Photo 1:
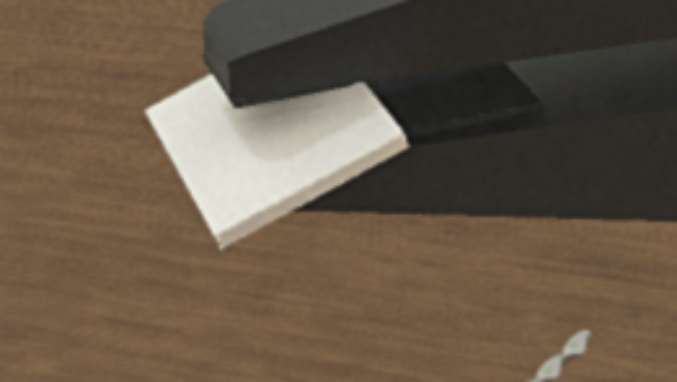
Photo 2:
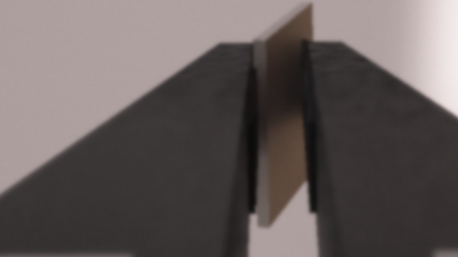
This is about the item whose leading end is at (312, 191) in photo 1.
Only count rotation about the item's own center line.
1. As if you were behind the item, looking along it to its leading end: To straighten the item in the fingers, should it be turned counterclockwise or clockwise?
Counterclockwise

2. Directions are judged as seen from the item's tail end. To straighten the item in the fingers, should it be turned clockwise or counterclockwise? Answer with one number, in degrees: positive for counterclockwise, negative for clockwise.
19.4

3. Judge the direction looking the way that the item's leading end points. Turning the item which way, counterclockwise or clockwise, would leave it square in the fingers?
Counterclockwise
